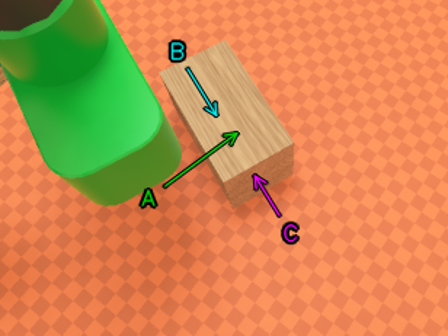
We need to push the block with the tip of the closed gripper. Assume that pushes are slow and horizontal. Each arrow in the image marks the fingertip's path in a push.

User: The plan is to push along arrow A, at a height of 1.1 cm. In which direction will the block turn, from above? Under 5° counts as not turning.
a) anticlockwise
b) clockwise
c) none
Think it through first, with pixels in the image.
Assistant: The push goes from (164, 186) to (236, 133).
In the image, it goes mostly right.
The center of mass is at (229, 126). Projected to the push's height, it's at (232, 137).
The push's line passes through the center of mass.
Pushing right, through the center of mass, slides it with almost no turn.
Answer: c
